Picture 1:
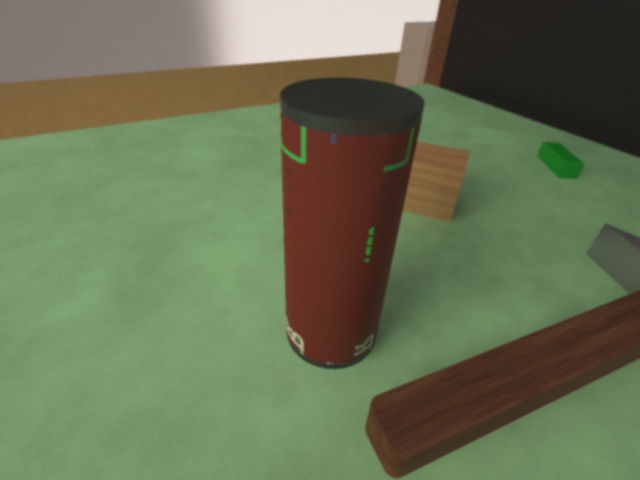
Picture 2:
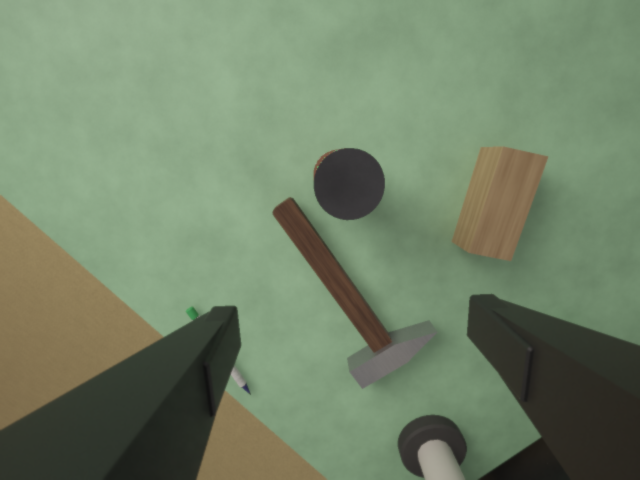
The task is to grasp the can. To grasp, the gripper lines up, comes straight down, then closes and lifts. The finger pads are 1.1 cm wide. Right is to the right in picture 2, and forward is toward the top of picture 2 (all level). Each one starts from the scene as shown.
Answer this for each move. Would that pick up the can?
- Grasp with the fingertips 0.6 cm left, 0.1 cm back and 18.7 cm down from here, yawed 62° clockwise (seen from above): No.
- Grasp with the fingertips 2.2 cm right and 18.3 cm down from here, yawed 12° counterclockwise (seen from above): No.
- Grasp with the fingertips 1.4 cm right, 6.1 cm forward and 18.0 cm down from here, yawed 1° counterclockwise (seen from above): No.
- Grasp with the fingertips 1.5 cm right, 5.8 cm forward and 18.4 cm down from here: No.
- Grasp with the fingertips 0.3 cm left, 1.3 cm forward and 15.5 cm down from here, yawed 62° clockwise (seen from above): No.
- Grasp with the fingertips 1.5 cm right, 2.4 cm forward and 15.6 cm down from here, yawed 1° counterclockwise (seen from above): No.
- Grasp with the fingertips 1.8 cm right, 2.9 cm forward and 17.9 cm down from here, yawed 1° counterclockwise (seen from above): Yes.
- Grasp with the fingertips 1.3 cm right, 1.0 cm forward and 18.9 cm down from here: Yes.
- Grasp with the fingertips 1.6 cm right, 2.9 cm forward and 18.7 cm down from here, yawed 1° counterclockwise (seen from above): Yes.
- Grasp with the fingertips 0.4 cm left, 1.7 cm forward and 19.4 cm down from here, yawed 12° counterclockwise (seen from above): No.
